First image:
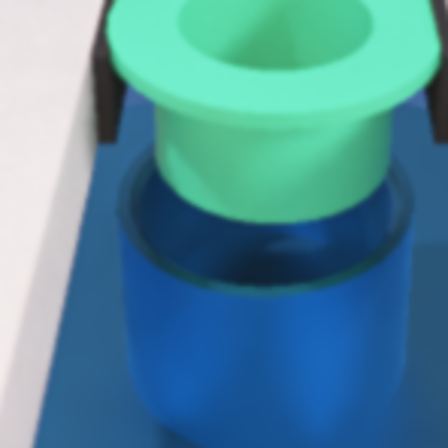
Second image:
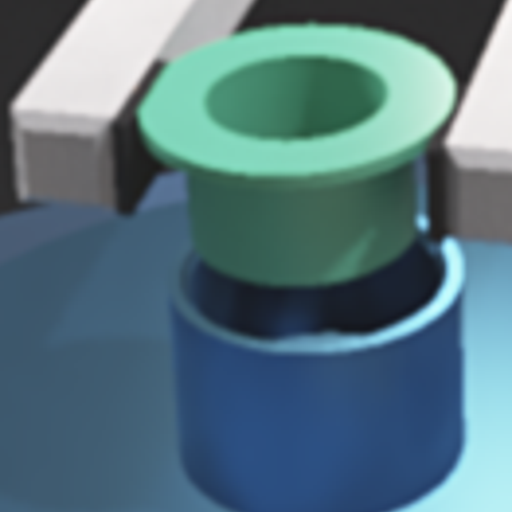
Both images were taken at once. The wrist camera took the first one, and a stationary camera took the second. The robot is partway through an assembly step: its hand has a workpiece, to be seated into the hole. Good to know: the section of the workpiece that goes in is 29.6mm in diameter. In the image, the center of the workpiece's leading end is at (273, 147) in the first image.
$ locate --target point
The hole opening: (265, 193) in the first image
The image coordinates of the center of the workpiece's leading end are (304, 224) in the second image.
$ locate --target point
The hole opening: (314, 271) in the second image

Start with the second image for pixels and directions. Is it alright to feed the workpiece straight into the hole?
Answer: Yes. It's lined up and straight, so slide it straight in.
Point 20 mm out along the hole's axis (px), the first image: (265, 59)
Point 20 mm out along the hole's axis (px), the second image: (308, 134)
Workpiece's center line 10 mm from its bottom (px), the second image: (300, 156)
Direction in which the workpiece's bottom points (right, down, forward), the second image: [0.05, 0.94, 0.34]
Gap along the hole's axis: 6.9 mm
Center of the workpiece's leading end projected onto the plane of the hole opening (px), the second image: (307, 271)
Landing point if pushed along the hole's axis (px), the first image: (273, 191)

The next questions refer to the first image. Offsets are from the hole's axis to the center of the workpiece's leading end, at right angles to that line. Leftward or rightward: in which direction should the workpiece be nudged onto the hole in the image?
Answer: Leftward
